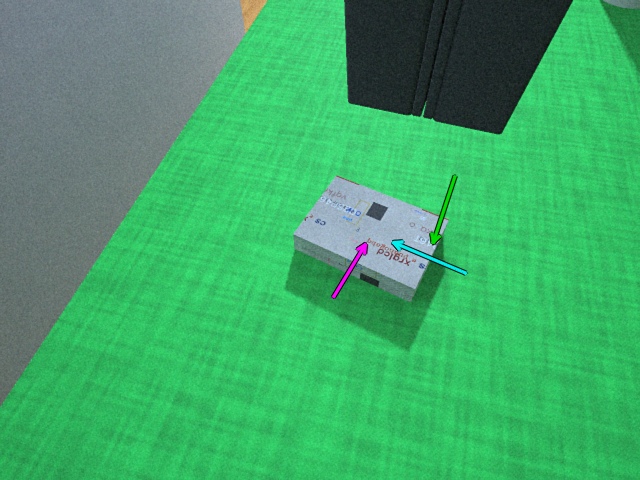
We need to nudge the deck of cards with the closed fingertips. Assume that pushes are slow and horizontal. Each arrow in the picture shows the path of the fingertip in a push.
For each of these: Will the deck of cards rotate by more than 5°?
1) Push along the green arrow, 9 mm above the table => Yes
